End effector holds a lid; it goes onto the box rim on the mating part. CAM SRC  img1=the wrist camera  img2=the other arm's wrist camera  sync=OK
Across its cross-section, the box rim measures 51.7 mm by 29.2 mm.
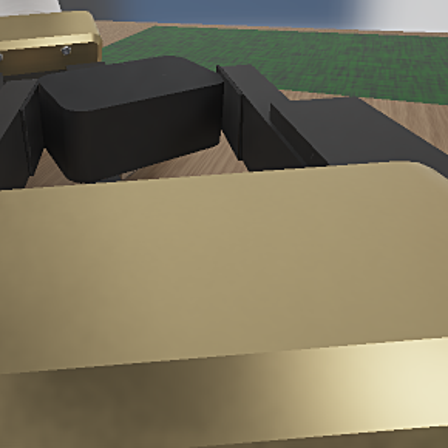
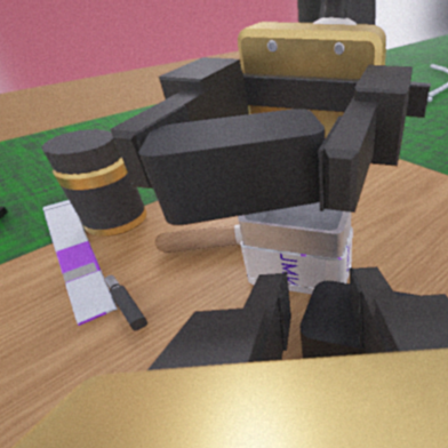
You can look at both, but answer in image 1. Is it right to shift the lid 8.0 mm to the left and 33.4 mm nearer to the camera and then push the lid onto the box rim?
No. Tilt the lid's top 4° to the left and 3° further from the camera, pivoting on its lower end. Turn it 27° clockwise, as seen from its top. Then make that move, and push it straight on.

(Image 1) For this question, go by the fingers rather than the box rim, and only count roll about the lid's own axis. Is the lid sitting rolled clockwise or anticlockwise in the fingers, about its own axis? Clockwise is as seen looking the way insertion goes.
anticlockwise

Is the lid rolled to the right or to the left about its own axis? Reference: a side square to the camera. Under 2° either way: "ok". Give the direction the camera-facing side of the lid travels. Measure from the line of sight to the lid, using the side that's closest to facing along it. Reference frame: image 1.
right

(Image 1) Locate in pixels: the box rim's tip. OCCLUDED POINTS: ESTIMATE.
[117, 278]

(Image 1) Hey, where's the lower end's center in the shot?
[132, 141]

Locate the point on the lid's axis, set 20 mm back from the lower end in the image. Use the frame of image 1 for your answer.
[132, 87]

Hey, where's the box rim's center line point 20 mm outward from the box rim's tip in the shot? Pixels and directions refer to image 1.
[112, 219]

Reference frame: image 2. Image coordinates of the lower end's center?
[248, 193]

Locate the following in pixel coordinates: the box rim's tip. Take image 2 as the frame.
[296, 210]

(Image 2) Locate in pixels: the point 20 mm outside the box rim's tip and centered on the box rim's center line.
[293, 172]

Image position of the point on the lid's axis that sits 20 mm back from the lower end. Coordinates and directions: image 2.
[236, 138]

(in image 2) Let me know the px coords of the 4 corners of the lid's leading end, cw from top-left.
[174, 187], [312, 166], [332, 201], [163, 229]

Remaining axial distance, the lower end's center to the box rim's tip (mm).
27.0 mm

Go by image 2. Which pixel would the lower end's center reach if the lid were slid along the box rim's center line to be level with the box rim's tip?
[257, 250]

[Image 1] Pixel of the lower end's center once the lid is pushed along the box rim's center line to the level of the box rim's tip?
[137, 208]
